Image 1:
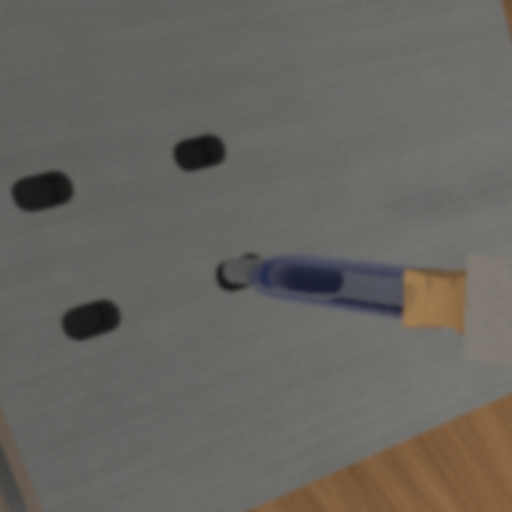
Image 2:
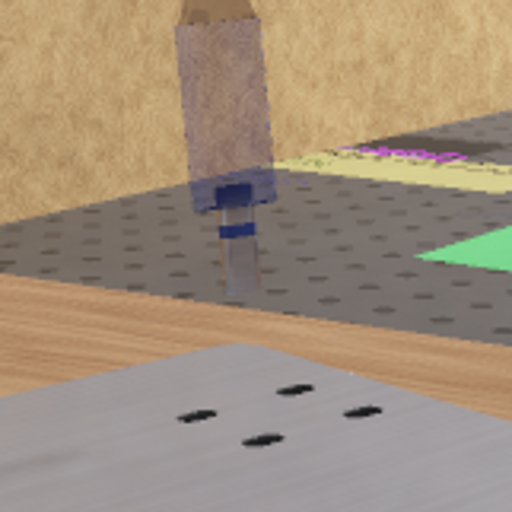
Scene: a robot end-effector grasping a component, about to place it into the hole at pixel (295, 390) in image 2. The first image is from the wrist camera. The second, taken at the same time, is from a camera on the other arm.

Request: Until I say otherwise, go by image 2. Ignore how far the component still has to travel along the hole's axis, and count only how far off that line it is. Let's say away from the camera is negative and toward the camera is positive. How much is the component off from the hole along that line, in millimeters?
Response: +9 mm
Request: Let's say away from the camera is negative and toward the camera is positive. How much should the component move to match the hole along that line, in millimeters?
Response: -9 mm
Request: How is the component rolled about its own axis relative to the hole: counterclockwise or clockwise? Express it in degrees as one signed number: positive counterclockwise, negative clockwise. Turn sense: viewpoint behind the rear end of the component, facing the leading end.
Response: -18
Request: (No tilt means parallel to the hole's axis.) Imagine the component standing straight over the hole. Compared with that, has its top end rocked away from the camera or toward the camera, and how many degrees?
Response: Away from the camera, 5 degrees.
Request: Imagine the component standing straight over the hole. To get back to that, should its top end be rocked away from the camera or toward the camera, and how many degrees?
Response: Toward the camera, 5 degrees.
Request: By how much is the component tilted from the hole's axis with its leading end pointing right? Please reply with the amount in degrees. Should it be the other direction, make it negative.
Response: 4
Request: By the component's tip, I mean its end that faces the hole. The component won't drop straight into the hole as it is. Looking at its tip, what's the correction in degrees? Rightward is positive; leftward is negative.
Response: -4°
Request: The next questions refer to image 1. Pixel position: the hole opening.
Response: (91, 319)
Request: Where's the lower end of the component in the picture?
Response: (245, 270)
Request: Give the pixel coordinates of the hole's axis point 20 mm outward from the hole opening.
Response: (163, 316)
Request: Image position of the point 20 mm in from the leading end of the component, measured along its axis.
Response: (341, 283)
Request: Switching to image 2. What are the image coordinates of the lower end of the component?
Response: (243, 292)
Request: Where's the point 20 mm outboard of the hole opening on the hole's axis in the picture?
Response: (293, 264)
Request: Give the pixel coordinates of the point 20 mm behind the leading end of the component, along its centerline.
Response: (230, 156)
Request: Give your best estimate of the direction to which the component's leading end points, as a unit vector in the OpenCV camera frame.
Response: [0.10, 0.97, 0.23]
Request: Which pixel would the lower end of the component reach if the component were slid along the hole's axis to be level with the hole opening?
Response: (246, 407)
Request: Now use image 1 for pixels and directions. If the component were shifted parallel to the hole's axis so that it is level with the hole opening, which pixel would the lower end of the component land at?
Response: (178, 276)
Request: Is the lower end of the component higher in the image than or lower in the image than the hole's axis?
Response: higher
